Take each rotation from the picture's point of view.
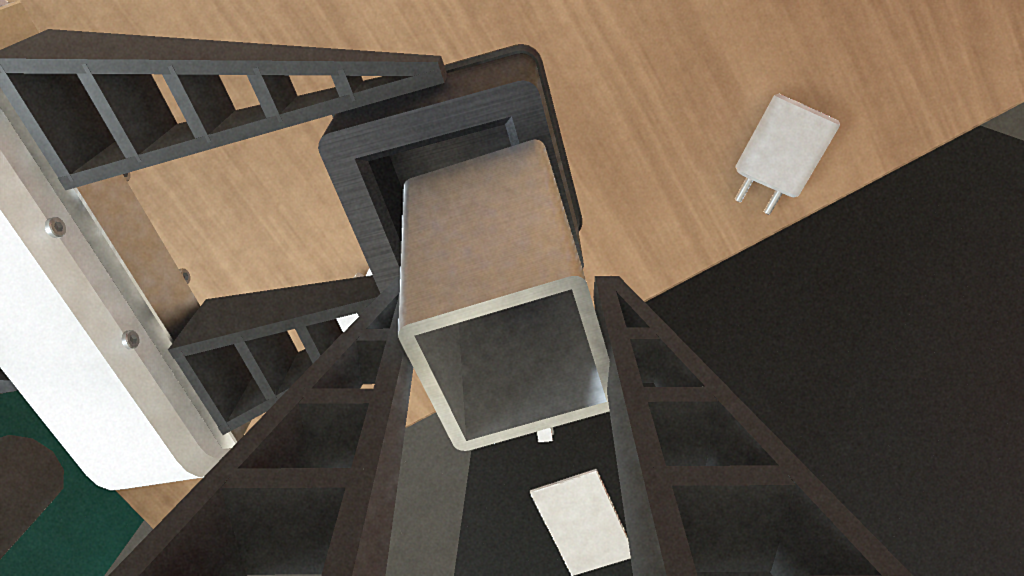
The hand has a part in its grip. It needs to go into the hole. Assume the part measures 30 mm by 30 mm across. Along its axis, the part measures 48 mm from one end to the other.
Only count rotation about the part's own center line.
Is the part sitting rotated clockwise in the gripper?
no
